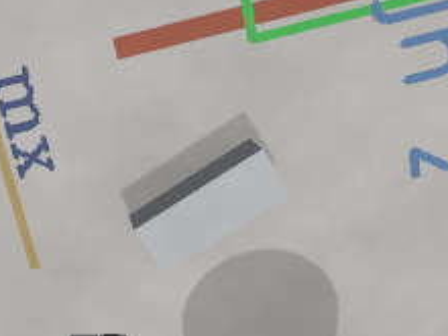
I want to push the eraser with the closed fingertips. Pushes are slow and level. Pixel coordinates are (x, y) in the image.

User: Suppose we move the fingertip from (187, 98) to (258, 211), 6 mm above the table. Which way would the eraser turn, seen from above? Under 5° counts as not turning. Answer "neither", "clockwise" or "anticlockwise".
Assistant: clockwise
